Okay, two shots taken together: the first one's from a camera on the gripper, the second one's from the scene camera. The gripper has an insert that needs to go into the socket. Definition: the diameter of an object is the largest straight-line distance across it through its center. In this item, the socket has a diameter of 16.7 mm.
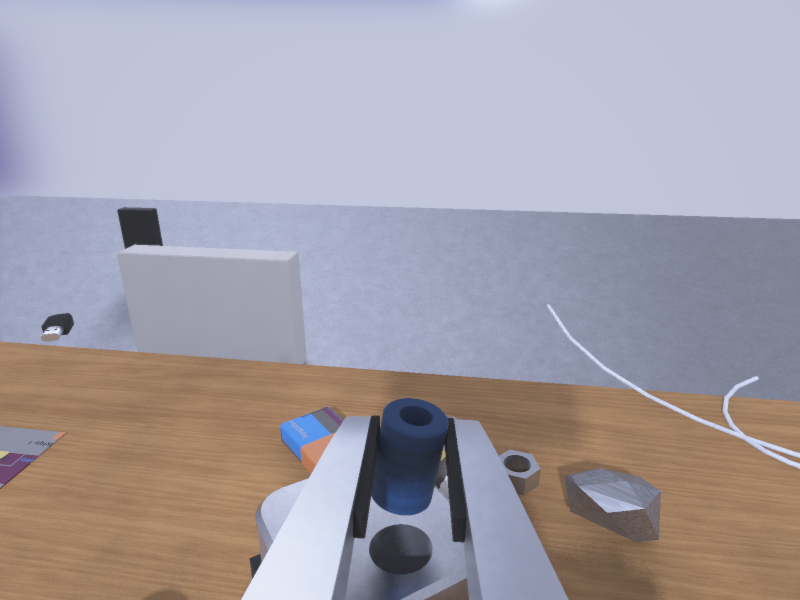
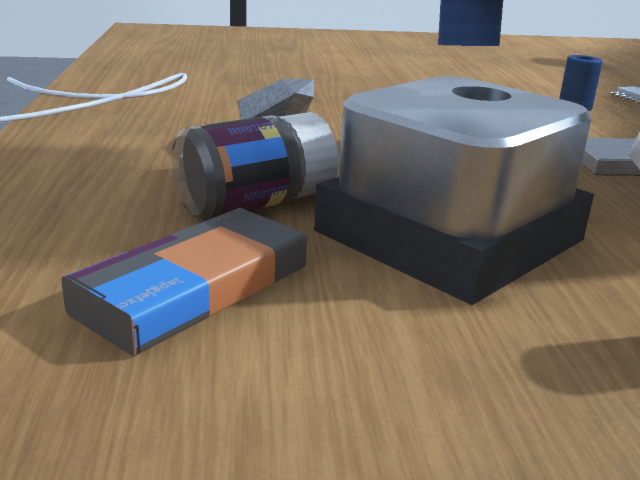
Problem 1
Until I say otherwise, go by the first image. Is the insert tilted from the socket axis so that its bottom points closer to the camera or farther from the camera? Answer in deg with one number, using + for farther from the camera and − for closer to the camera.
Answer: 1
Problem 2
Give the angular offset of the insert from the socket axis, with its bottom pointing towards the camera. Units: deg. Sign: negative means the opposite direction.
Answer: -1
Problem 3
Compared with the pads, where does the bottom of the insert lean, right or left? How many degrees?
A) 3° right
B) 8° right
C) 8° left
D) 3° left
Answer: C
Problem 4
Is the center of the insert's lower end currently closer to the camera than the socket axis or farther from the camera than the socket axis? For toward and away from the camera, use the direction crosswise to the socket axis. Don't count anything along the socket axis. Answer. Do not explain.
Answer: Farther
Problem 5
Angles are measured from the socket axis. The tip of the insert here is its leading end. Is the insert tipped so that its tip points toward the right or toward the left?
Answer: Its tip points toward the left.
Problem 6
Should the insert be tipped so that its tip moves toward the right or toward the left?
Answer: Its tip should move toward the right.
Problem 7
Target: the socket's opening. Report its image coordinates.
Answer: (400, 548)
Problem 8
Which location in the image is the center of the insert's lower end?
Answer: (400, 492)
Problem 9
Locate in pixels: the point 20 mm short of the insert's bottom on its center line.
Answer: (413, 429)
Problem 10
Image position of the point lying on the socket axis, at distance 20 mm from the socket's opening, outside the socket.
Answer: (400, 486)
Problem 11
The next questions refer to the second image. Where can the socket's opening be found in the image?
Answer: (481, 93)
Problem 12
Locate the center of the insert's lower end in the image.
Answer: (468, 45)
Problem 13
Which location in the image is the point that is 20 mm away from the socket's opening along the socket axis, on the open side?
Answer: (492, 19)
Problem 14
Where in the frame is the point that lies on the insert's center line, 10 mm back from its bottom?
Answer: (471, 6)
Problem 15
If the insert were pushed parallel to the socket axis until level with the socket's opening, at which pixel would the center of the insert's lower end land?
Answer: (461, 93)
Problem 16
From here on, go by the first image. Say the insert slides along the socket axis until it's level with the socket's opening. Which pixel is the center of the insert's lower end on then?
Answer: (401, 530)
